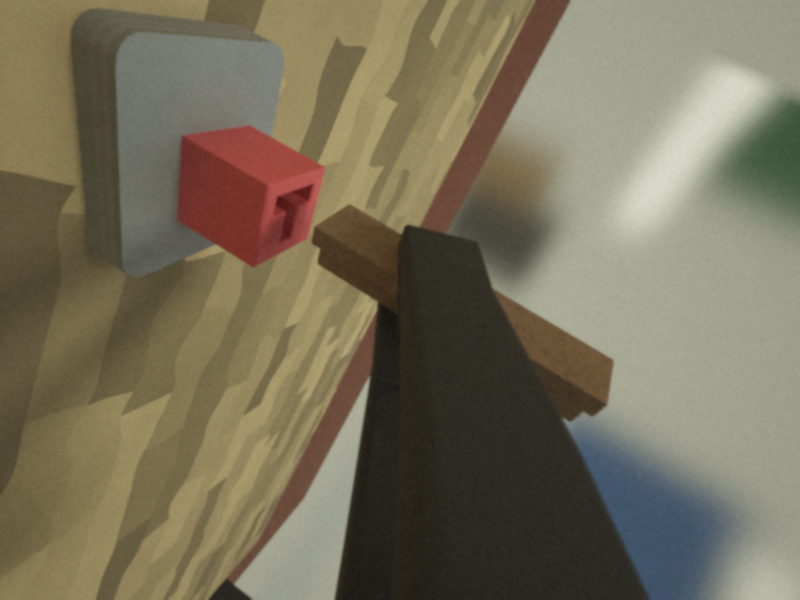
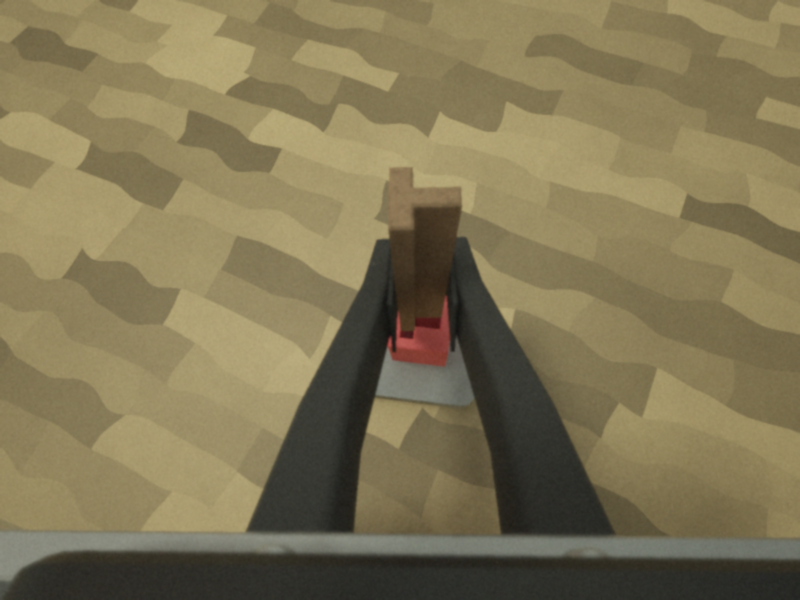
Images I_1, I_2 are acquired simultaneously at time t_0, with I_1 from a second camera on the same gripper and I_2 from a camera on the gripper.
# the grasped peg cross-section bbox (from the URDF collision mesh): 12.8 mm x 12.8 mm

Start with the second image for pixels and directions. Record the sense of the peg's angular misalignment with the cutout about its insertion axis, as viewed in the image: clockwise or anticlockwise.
anticlockwise

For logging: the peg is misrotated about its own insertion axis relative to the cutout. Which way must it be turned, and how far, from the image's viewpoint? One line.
clockwise 7.5 degrees
